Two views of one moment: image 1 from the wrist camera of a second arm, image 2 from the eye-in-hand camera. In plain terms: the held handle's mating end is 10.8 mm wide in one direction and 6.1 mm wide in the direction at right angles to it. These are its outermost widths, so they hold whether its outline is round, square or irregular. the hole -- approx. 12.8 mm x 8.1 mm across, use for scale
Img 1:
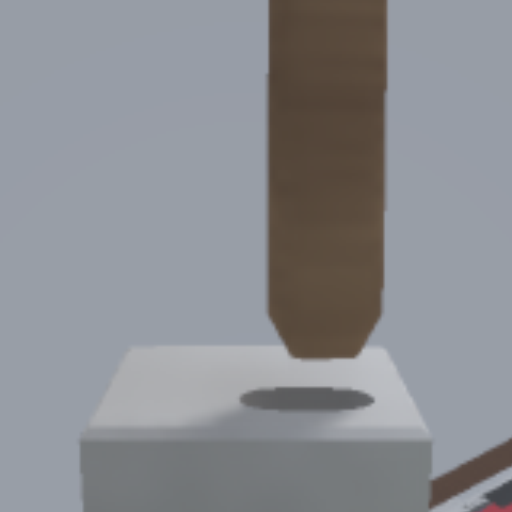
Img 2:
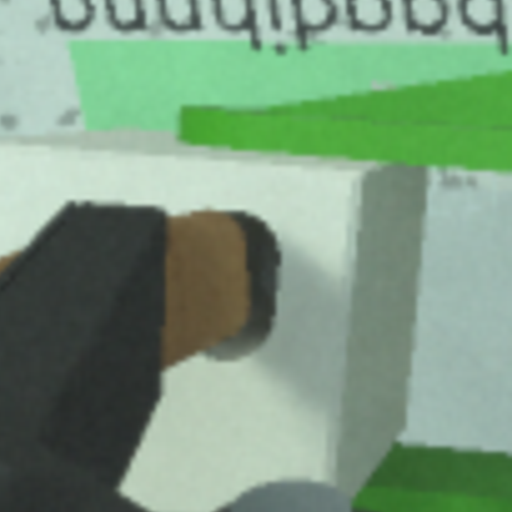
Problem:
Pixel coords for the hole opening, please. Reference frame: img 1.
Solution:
(306,398)
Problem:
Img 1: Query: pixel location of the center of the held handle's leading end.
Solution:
(324,355)
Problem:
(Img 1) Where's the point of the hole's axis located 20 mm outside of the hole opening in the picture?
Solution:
(309,185)
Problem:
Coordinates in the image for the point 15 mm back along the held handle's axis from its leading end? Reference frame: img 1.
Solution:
(326,193)
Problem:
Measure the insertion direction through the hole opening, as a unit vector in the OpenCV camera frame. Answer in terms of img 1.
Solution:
[0.00, 0.95, 0.31]
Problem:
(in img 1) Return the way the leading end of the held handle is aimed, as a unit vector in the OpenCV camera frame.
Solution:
[0.00, 0.96, 0.28]
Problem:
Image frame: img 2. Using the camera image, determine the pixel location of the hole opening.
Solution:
(229,285)
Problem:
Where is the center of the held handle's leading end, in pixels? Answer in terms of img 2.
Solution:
(222,271)
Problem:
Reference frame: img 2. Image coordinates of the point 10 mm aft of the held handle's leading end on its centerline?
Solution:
(189,283)
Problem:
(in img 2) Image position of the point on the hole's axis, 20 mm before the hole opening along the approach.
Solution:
(171,312)
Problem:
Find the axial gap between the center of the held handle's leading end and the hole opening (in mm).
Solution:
4
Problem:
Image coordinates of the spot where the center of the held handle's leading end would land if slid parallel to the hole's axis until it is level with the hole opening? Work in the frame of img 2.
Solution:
(233,266)
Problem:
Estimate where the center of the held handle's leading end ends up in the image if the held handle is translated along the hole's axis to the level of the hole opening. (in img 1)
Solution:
(323,399)
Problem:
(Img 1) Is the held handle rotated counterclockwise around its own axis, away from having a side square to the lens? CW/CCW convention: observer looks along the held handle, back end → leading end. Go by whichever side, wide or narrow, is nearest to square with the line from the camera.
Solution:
yes
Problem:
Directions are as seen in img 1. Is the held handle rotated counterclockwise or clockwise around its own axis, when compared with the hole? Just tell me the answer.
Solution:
counterclockwise
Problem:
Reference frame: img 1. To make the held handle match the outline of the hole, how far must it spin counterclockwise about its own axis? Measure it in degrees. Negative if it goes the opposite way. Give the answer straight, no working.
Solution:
-10
